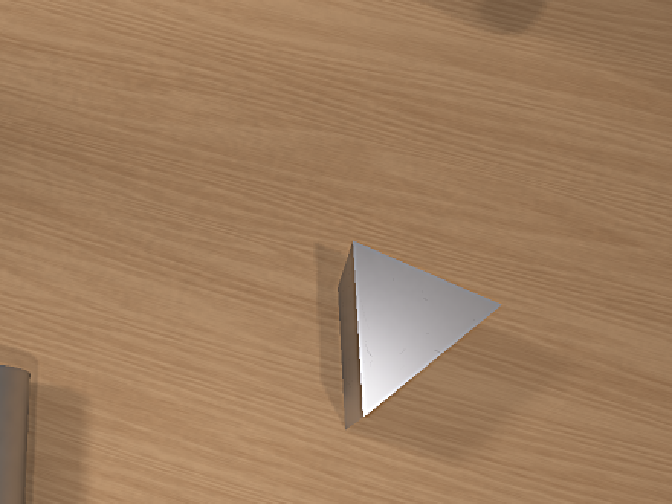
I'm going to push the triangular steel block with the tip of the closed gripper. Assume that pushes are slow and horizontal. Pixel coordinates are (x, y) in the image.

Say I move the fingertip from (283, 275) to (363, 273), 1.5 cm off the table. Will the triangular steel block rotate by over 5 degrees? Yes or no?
Yes

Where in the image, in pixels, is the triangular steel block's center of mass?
(391, 336)
